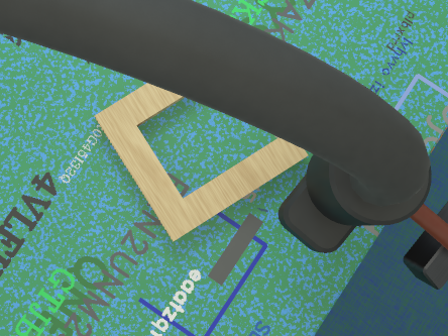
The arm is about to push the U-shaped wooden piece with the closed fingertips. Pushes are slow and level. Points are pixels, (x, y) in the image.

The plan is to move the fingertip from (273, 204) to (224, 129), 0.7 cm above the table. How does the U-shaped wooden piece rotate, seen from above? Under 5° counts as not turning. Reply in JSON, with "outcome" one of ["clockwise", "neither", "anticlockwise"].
{"outcome": "anticlockwise"}
